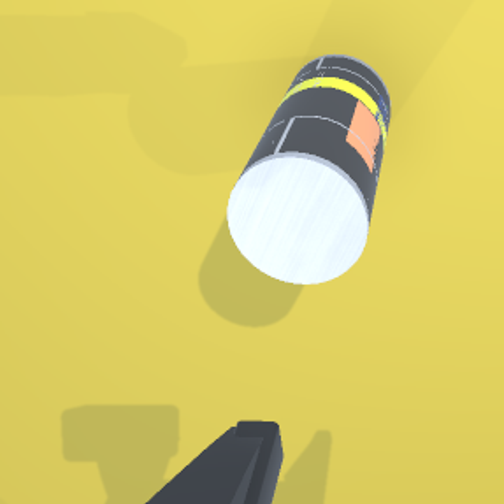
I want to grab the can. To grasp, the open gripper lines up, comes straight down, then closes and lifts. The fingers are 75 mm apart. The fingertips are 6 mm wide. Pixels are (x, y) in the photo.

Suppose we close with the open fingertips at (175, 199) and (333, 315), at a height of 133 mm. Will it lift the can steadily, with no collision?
No.
